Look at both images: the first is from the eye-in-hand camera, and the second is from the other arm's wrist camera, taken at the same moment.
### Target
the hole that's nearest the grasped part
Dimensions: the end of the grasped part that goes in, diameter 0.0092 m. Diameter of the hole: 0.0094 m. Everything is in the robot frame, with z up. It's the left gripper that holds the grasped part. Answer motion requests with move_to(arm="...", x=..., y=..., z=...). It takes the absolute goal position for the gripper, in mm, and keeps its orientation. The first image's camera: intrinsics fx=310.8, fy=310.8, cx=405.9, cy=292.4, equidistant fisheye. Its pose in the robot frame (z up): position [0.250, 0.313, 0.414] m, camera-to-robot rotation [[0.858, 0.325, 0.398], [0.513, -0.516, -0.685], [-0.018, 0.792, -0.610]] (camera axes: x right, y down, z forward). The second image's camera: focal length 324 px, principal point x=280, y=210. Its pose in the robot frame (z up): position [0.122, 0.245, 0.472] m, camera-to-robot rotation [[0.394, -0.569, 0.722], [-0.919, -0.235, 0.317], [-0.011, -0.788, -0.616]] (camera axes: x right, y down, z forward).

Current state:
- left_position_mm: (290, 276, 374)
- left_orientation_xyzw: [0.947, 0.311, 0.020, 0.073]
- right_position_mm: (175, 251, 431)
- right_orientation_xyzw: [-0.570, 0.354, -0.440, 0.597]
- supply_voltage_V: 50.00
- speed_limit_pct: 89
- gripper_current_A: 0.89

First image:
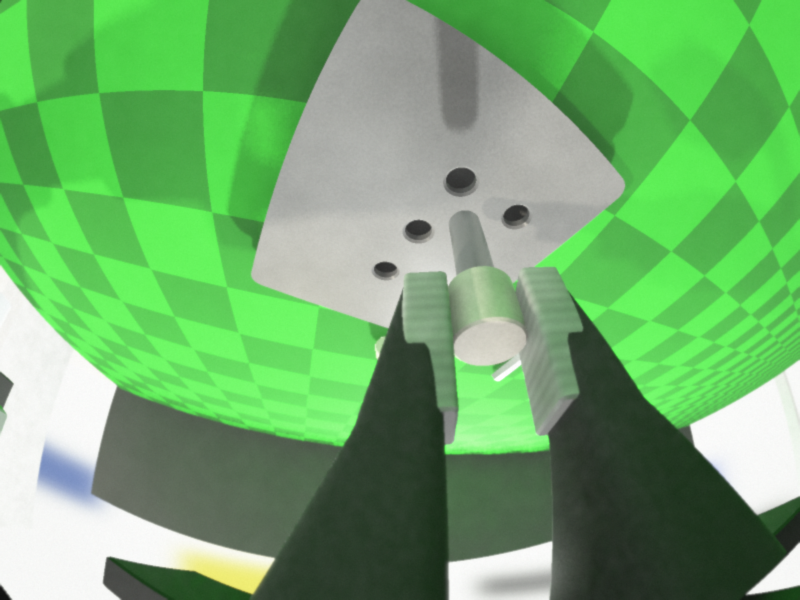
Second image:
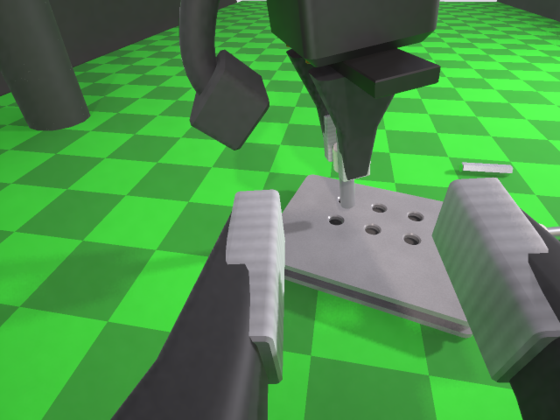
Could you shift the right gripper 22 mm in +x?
move_to(arm="right", x=197, y=251, z=431)
